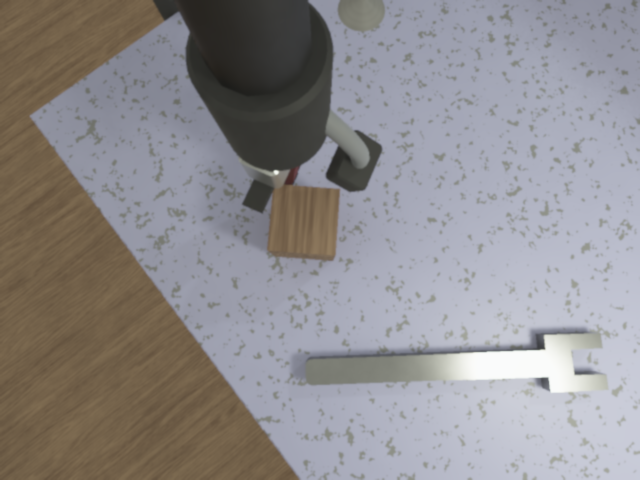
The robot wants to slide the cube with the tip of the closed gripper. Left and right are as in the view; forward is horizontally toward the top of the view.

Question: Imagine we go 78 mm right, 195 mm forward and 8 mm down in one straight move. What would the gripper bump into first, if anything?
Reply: Nothing
